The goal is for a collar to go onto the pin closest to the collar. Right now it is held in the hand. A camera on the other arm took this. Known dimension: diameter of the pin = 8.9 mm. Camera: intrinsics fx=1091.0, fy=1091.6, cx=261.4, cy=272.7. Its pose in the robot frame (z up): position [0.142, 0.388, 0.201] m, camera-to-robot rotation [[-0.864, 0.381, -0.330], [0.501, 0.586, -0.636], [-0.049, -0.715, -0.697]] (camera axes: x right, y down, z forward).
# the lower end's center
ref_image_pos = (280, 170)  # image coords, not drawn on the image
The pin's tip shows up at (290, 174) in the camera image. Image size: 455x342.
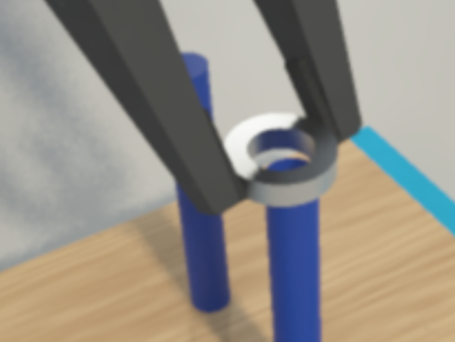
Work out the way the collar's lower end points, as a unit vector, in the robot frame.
[0.03, -0.03, -1.00]
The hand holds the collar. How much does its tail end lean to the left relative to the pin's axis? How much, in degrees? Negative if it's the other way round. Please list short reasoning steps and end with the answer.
Lower end at (280, 170)
10 mm back along its center line: (281, 119)
If it were straight, that would be at (278, 119)
The difference has a component of 2.7 px to the right
At about 6.58 px/mm, that's 2.7 / 6.58 = 0.4 mm
Its tail end leans asin(0.4 / 10) = 2° that way, so its lower end points to the left
Answer: -2
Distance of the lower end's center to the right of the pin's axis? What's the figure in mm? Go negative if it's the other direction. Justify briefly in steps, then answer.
Lower end at (280, 170), pin at (290, 174)
Gap along the axis ≈ 0.5 mm
Pushed straight on, it lands at (281, 173)
Its miss has a component of 9.8 px to the left
Scale that way ≈ 6.31 px/mm
Offset = 9.8 / 6.31 = 1.6 mm
Answer: -1.6
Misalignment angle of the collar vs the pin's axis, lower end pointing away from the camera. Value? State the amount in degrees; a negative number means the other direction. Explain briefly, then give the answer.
If it were straight, the collar would be seen about 51° from end-on
It's seen about 51° from end-on
Its tail end leans 51 - 51 = 0°
Answer: 0
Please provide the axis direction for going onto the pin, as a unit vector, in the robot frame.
[0.00, 0.00, -1.00]
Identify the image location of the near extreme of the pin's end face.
(291, 192)
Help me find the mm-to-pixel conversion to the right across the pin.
6.3
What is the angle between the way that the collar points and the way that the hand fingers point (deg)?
37
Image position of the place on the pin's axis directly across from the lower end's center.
(290, 172)
